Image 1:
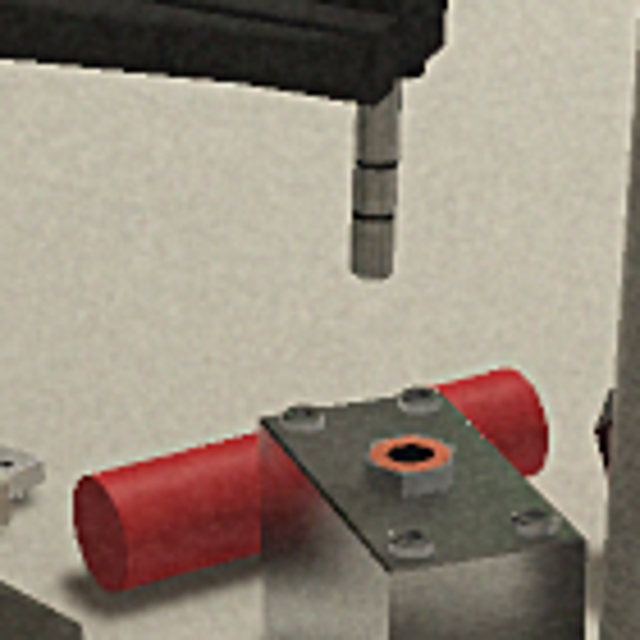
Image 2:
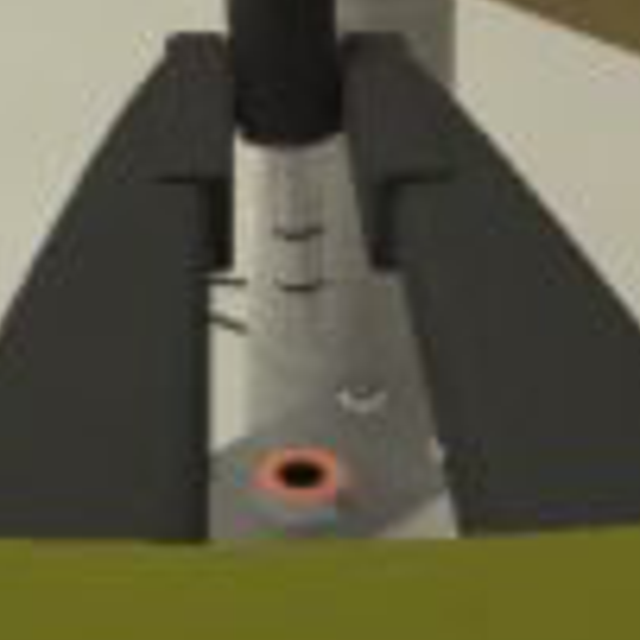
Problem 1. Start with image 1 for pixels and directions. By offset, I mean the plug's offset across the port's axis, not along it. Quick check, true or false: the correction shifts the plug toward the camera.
True
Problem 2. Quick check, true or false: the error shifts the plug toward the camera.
False
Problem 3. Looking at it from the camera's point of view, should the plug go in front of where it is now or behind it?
front
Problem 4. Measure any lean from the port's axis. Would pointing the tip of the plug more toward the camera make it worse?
Yes
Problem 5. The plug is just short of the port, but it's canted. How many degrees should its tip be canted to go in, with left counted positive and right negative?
-3°
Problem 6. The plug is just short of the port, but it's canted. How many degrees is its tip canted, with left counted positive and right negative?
+3°
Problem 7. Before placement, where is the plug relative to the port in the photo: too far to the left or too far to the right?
It's too far to the left.
